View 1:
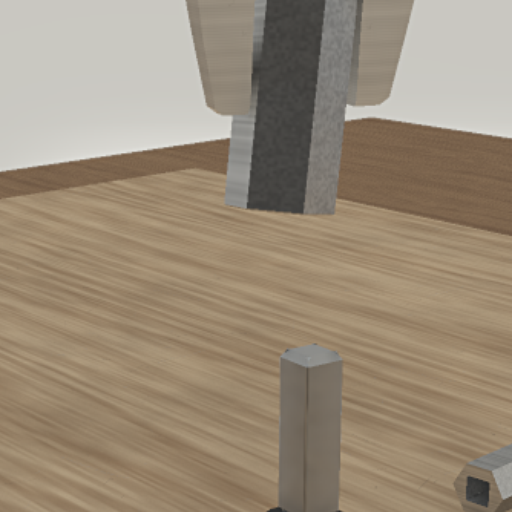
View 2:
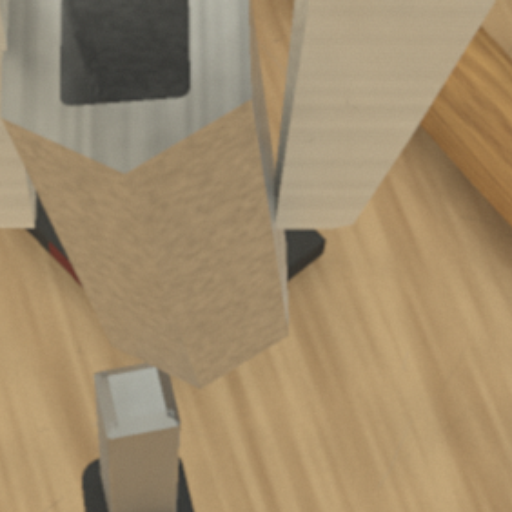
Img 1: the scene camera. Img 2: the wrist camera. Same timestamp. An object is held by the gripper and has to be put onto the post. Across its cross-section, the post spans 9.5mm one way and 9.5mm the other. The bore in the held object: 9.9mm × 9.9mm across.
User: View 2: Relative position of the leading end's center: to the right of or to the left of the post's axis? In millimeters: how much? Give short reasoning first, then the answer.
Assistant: Leading end at [199, 294], post at [136, 393]
Gap along the axis ≈ 29.0 mm
Pushed straight on, it lands at [191, 406]
Its miss has a component of 54.9 px to the right
Scale that way ≈ 7.99 px/mm
Offset = 54.9 / 7.99 = 6.9 mm
So: right, 6.9 mm

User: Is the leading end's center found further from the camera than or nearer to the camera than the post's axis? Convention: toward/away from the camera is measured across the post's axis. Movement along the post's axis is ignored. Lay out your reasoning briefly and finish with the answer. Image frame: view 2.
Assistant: View 2: leading end at [199, 294], post at [136, 393]
View 1: leading end at [278, 210], post at [311, 350]
Let g be the gap along the axis, d the offset away from view 2's camera, and s the offset to the right in view 2
s ≈ 6.9 mm
In view 2 it looks 10.5 mm out along the axis: 0.42 g + 0.9 d - 0.04 s = 10.5
In view 1 it looks 27.3 mm out along the axis: 0.96 g - 0.27 d - 0.12 s = 27.3
Solving: g = 28.9 mm, d = -1.5 mm
So: nearer

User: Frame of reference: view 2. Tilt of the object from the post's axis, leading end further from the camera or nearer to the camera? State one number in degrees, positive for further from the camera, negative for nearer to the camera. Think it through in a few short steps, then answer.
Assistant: Leading end at [199, 294]
30 mm back along its center line: [160, 163]
If it were straight, that would be at [210, 130]
The difference has a component of 31.5 px nearer to the camera
At about 9.47 px/mm, that's 31.5 / 9.47 = 3.3 mm
Its rear end leans asin(3.3 / 30) = 6° that way, so its leading end points further from the camera
So: 6

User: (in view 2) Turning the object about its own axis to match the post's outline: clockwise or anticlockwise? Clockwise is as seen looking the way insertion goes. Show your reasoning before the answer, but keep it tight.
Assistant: Across its leading end, its midline runs from [112, 299] to [287, 289]
Matched to the post, that would run from [114, 316] to [284, 272]
So it's rolled about 12° clockwise
So: anticlockwise
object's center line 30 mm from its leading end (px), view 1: [294, 54]
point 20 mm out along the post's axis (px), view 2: [135, 318]
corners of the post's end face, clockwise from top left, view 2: [100, 371], [160, 360], [174, 415], [112, 427]
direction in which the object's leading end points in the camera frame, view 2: [0.12, 0.30, 0.95]
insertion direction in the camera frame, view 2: [-0.03, 0.40, 0.91]
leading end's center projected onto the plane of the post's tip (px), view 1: [277, 351]

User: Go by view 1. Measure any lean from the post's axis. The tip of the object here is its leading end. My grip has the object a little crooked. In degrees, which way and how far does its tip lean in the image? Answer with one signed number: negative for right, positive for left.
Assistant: 5°

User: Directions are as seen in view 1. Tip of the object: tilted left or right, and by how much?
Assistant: Left by 5°
